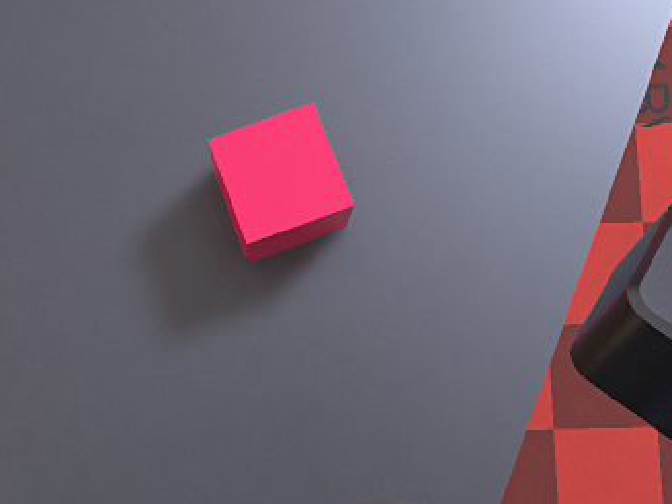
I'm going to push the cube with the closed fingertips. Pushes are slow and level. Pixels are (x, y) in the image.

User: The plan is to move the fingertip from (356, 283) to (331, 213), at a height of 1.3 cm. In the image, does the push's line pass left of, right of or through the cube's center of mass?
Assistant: Right of it

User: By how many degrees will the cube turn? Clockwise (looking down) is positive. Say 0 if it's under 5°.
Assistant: -27
